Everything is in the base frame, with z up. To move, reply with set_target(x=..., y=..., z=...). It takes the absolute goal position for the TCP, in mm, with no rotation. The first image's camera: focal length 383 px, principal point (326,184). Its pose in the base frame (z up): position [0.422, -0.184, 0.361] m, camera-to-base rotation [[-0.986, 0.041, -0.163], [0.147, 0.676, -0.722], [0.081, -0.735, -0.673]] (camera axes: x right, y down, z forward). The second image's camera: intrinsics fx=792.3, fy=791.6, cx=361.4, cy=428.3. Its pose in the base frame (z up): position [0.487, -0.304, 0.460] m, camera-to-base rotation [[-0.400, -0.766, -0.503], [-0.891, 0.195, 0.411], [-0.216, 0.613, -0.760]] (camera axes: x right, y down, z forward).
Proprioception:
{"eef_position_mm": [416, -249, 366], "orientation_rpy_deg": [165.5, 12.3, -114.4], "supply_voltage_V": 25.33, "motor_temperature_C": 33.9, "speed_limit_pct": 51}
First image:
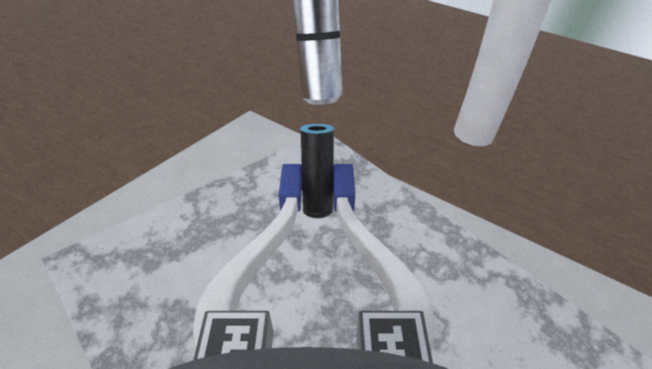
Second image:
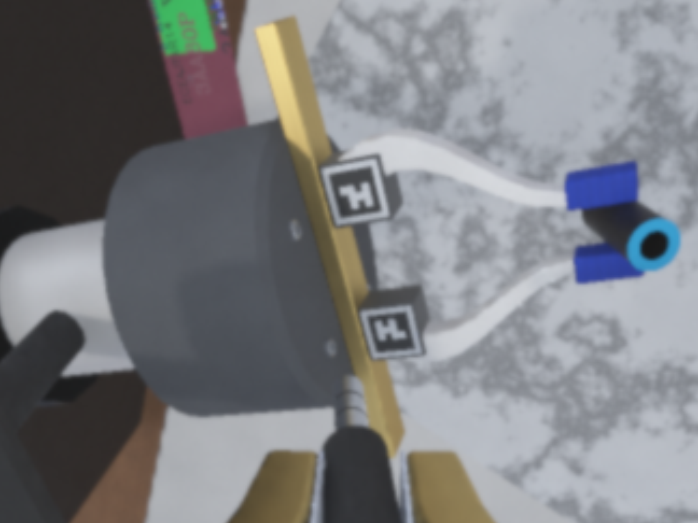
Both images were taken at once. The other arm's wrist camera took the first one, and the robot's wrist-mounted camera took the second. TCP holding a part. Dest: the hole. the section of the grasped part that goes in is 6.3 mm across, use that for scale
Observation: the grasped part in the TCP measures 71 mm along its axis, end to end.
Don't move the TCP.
set_target(x=416, y=-249, z=366)
